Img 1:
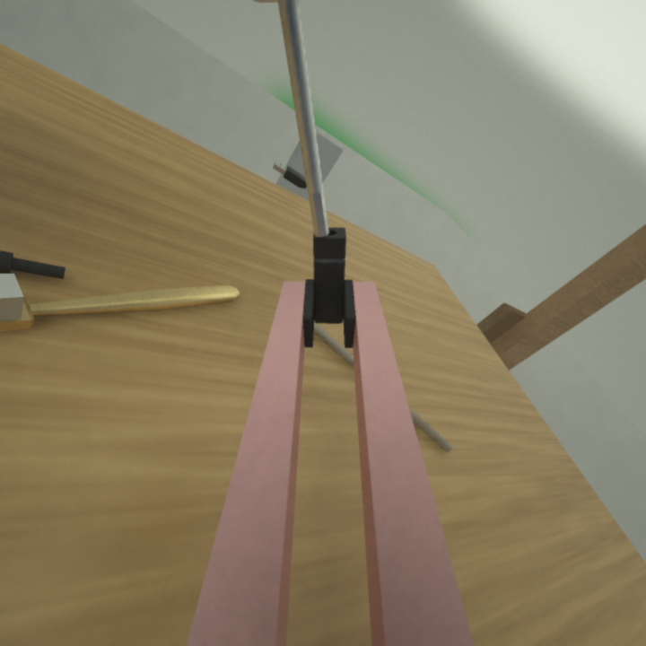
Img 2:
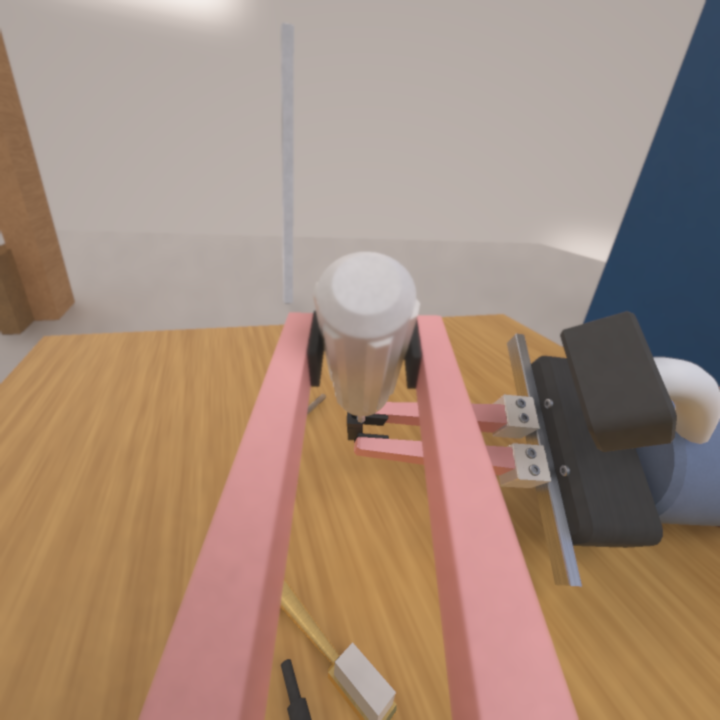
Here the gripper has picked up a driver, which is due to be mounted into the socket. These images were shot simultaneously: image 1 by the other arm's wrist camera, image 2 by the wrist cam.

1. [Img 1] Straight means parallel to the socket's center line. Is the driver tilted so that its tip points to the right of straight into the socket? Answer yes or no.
yes

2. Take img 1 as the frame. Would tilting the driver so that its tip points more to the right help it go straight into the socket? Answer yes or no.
no

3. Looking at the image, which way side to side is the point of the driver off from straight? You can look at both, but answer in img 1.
Right

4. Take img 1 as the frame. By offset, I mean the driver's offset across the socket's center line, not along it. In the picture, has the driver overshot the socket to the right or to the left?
It has overshot to the left.

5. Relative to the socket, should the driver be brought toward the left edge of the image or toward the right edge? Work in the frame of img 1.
It should be brought toward the right edge.

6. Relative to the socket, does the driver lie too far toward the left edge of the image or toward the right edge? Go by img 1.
It lies too far toward the left edge.

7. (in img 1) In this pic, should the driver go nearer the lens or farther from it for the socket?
Farther
